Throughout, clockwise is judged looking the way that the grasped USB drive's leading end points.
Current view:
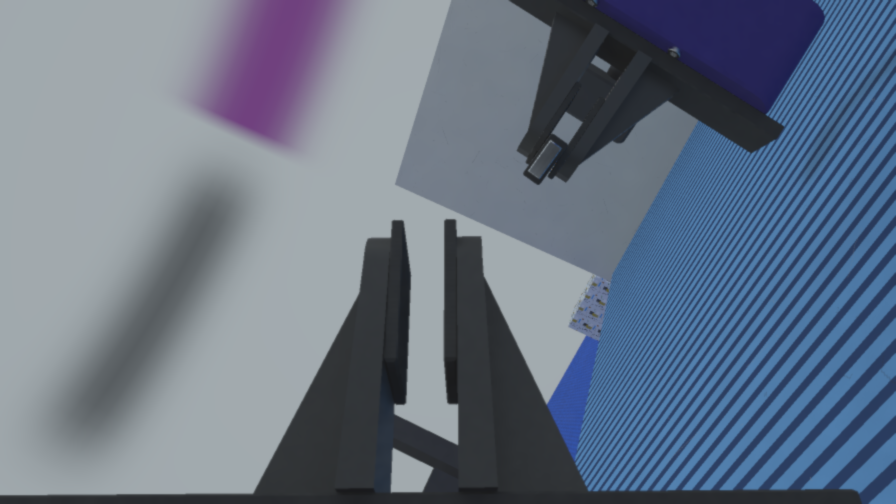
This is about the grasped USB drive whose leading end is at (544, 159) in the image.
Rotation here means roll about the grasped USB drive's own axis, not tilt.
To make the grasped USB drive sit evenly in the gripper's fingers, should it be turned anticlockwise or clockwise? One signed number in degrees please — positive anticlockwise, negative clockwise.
-3
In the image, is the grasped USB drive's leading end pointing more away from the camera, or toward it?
toward
